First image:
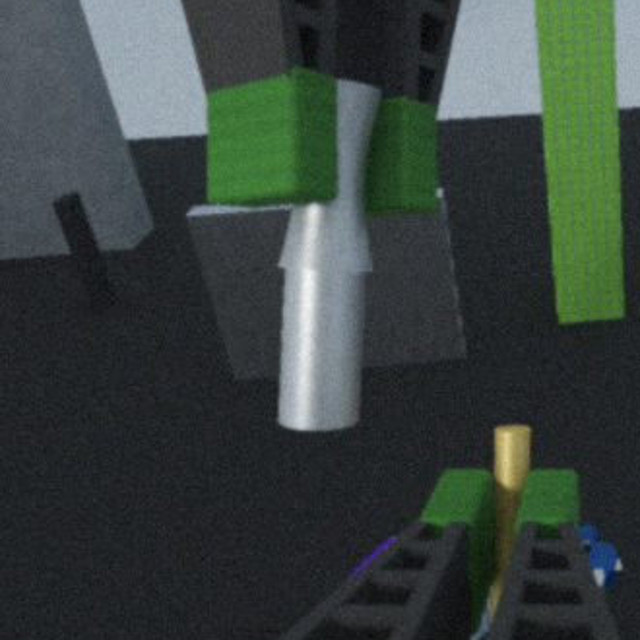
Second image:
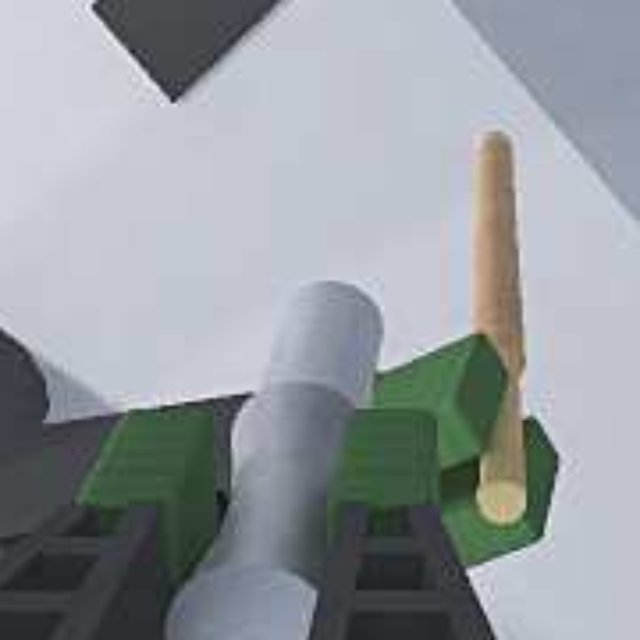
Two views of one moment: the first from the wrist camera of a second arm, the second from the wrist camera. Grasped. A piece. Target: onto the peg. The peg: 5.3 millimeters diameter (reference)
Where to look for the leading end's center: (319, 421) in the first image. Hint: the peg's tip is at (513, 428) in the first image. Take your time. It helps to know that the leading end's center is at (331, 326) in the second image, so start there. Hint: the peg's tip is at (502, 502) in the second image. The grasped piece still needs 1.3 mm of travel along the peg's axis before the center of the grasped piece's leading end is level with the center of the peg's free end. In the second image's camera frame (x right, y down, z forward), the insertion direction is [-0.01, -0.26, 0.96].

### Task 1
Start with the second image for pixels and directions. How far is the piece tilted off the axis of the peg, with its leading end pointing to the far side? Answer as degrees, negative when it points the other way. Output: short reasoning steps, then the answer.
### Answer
Leading end at (331, 326)
30 mm back along its center line: (290, 487)
If it were straight, that would be at (296, 468)
The difference has a component of 20.3 px to the far side
At about 10.23 px/mm, that's 20.3 / 10.23 = 2.0 mm
Its tail end leans asin(2.0 / 30) = 4° that way, so its leading end points to the near side
Answer: -4
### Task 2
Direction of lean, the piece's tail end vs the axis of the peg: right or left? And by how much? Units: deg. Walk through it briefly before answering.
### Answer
Leading end at (331, 326)
30 mm back along its center line: (290, 487)
If it were straight, that would be at (296, 468)
The difference has a component of 5.4 px left
At about 11.48 px/mm, that's 5.4 / 11.48 = 0.5 mm
Its tail end leans asin(0.5 / 30) = 1° that way, so its leading end points right
Answer: Left, 1 deg
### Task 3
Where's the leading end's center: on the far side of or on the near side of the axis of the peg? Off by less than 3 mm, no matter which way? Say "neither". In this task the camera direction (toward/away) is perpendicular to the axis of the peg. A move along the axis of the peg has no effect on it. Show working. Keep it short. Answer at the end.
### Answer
The second image: leading end at (331, 326), peg at (502, 502)
The first image: leading end at (319, 421), peg at (513, 428)
Let g be the gap along the axis, d the offset away from the second image's camera, and s the offset to the right in the second image
s ≈ -20.4 mm
In the second image it looks -18.7 mm out along the axis: 0.51 g + 0.85 d + 0.1 s = -18.7
In the first image it looks 1.0 mm out along the axis: 0.98 g - 0.13 d + 0.14 s = 1.0
Solving: g = 1.2 mm, d = -20.3 mm
Answer: Near side
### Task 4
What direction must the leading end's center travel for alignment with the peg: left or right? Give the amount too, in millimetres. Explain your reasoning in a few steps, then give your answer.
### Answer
Leading end at (331, 326), peg at (502, 502)
Gap along the axis ≈ 1.3 mm
Pushed straight on, it lands at (333, 321)
Its miss has a component of 185.3 px left
Scale that way ≈ 9.08 px/mm
Offset = 185.3 / 9.08 = 20.4 mm
Answer: Right, 20.4 mm
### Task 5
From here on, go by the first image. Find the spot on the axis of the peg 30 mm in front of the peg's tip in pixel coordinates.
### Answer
(517, 236)
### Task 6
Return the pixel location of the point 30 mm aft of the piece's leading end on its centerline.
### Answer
(328, 220)
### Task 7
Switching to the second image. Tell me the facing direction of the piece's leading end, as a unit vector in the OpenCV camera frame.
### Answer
[0.01, -0.33, 0.95]
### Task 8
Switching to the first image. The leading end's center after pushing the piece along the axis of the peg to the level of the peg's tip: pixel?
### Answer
(319, 430)
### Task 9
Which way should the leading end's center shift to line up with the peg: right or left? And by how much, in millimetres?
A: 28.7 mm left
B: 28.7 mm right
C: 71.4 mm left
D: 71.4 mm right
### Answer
B
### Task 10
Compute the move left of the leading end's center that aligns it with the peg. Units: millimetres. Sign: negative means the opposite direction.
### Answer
-28.7
